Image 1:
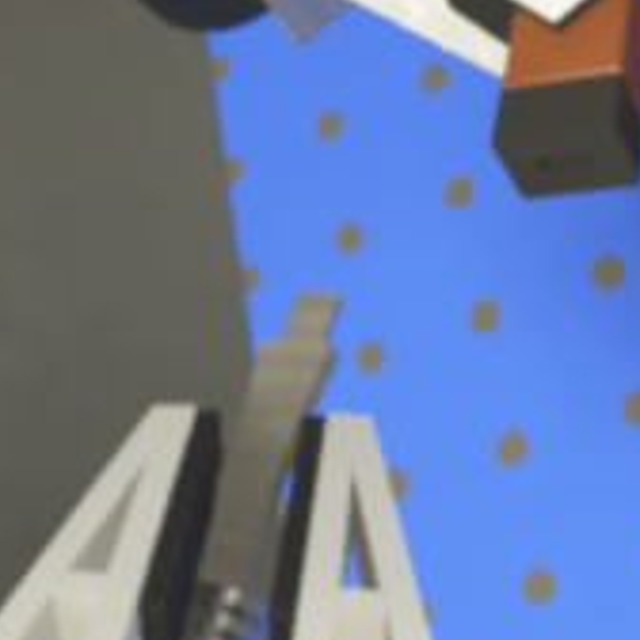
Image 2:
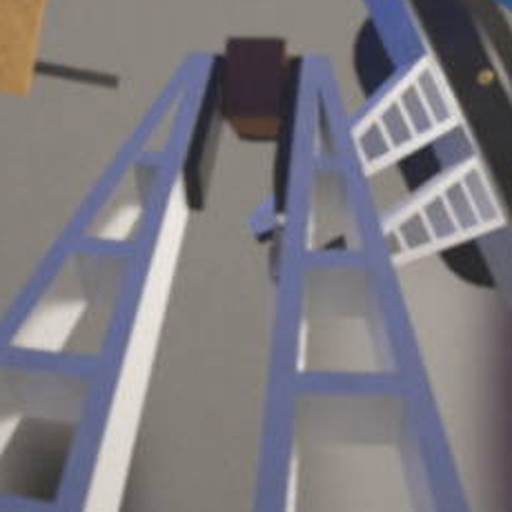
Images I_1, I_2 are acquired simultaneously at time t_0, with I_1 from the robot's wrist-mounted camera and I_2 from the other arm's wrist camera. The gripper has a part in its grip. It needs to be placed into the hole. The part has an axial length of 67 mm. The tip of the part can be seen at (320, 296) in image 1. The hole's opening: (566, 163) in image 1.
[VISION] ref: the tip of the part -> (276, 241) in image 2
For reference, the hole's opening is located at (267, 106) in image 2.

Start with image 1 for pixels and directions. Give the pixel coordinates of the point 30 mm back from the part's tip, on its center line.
(222, 562)
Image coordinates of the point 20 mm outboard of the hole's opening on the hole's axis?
(541, 328)
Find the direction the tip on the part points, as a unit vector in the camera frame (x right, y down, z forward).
[0.29, -0.86, 0.41]
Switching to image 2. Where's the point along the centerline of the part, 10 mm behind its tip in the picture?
(280, 248)
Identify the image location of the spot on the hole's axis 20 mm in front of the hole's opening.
(275, 125)
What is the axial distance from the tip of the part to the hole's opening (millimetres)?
14.8 mm
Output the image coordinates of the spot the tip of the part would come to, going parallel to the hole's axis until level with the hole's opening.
(270, 238)
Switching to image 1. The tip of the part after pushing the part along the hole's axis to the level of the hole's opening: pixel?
(349, 183)
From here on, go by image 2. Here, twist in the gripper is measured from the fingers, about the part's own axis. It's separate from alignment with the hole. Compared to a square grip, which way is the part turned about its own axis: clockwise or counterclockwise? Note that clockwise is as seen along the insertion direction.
Counterclockwise
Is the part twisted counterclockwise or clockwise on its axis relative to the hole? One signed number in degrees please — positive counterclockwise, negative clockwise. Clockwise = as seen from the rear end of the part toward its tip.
-1
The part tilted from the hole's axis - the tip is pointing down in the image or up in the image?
Up
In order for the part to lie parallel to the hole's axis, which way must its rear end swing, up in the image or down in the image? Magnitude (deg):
Up, 7°
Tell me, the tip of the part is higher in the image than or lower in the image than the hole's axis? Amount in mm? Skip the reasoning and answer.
Lower, 24.5 mm
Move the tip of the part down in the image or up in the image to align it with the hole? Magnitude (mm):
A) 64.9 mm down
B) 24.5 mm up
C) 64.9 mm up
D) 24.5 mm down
B
